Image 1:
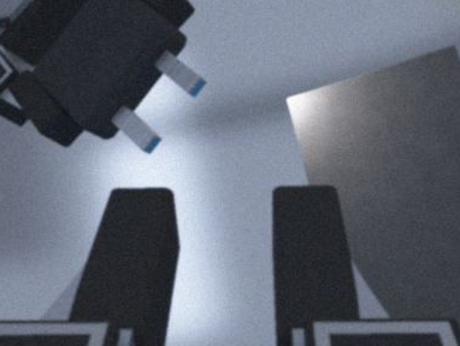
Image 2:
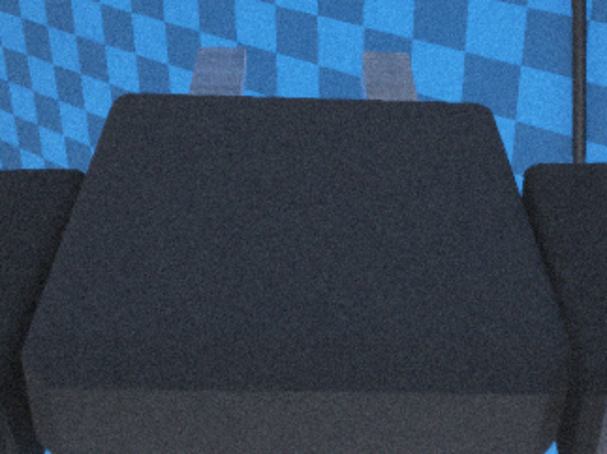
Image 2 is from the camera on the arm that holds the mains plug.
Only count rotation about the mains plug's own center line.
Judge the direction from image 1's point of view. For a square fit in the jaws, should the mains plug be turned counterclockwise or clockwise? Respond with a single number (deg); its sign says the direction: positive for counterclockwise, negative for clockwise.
-4.5

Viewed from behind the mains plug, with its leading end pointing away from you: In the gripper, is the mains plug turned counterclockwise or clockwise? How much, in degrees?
clockwise, 4.5 degrees

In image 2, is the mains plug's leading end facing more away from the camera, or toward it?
away

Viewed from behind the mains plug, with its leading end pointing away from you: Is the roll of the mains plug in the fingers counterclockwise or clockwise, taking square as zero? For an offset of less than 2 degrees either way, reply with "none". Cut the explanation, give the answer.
clockwise
